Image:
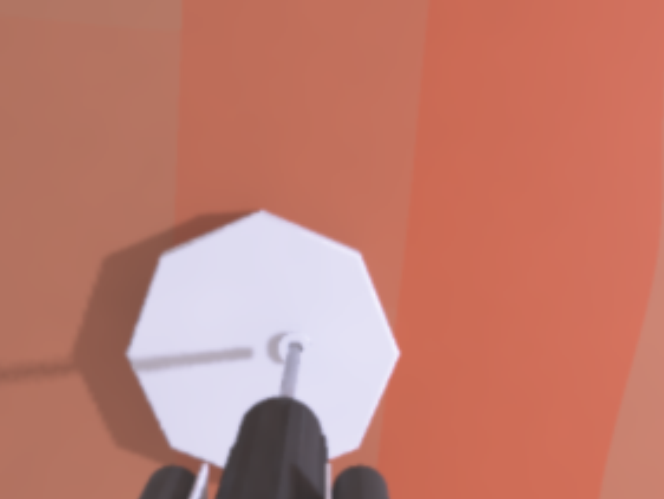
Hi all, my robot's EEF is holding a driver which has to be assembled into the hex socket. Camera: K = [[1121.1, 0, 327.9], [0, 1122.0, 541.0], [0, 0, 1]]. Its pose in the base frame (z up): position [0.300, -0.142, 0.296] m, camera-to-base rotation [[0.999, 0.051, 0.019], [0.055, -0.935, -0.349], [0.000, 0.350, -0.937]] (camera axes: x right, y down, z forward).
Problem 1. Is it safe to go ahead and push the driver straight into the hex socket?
Yes. It's lined up and straight, so slide it straight in.
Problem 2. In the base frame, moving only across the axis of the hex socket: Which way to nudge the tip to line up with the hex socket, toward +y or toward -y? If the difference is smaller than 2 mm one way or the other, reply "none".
none
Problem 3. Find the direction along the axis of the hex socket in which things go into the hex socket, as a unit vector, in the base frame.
[0.00, 0.00, -1.00]
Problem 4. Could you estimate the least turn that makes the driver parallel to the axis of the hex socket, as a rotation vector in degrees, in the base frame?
[0, 0, 0]
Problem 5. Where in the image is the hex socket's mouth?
(294, 348)
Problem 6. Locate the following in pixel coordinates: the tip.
(293, 352)
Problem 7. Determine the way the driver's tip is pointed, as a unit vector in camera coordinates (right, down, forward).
[0.00, -0.34, 0.94]
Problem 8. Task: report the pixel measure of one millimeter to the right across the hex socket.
3.9
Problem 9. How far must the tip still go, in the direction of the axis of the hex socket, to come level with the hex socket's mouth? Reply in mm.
Can't tell exactly from nearly end-on: about 0 to 14 mm. A look from the side would settle it.
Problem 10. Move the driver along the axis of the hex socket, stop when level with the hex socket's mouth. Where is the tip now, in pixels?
(294, 348)
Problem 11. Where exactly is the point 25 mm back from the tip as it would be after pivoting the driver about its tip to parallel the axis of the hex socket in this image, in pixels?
(290, 373)
